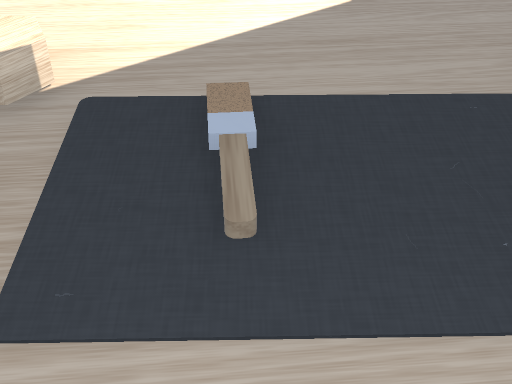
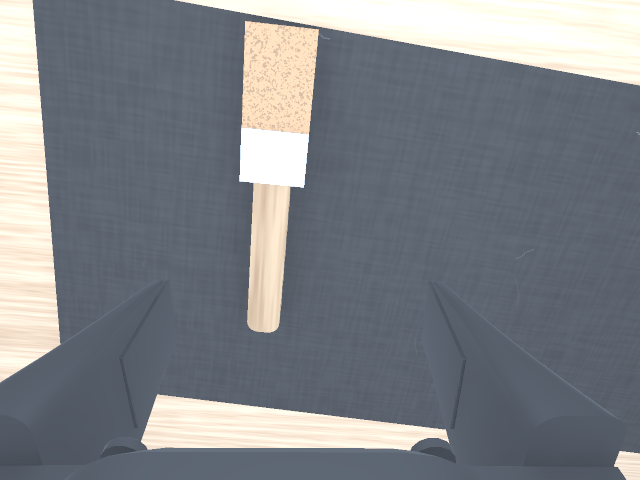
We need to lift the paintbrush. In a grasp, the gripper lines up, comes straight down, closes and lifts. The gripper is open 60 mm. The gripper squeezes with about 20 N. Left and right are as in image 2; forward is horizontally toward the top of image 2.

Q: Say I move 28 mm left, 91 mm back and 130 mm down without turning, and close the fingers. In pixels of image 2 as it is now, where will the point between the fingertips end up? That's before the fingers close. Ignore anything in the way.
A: (261, 320)

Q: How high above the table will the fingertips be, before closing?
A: 7 mm

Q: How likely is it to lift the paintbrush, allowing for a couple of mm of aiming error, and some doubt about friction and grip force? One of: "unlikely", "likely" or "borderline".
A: likely

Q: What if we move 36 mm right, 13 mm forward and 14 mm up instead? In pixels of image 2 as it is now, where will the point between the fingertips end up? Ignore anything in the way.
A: (476, 294)

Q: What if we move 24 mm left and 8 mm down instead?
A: (206, 295)

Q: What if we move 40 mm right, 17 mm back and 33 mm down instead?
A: (428, 296)

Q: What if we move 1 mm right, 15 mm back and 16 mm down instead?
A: (307, 325)

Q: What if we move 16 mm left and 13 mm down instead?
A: (239, 284)

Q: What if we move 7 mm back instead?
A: (299, 336)

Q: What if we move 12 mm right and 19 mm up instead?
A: (354, 364)

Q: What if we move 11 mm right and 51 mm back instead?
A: (340, 462)
